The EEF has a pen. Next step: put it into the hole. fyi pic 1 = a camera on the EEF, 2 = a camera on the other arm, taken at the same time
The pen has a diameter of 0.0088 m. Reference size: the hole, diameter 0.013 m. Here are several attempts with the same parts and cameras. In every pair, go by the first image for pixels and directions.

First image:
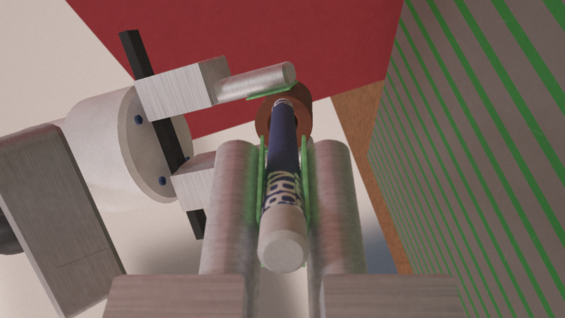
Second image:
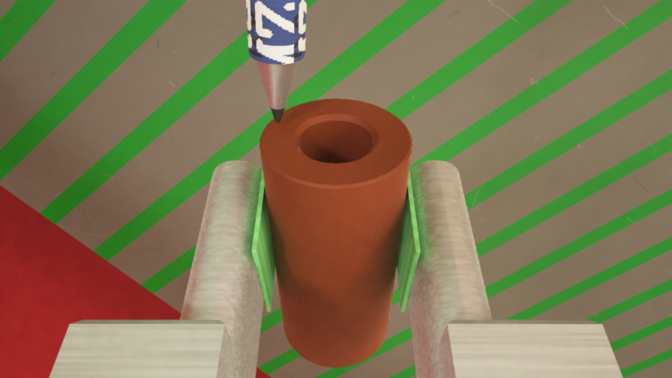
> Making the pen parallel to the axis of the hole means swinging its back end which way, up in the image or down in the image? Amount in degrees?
3° up

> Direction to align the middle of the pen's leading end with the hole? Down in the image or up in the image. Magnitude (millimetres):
10.4 mm down
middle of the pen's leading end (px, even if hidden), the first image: (282, 101)
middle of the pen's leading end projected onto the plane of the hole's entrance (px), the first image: (283, 101)
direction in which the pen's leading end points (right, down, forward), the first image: [0.00, -0.36, 0.93]

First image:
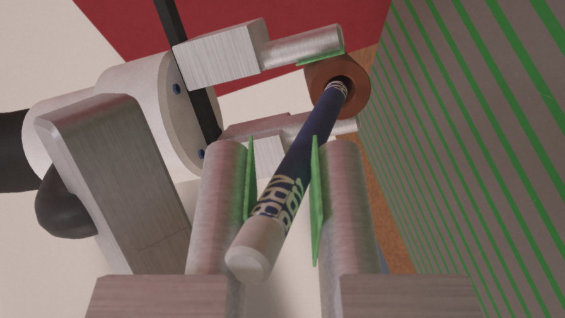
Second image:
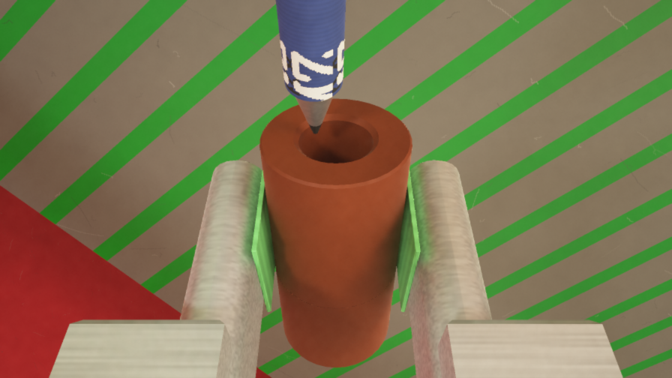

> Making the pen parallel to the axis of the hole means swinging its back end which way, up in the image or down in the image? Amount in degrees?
5° up

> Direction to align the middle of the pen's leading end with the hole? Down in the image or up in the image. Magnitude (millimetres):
3.7 mm down
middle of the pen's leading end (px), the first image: (341, 82)
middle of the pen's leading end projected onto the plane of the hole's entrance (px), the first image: (340, 82)
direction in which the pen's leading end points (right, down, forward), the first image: [0.27, -0.46, 0.85]
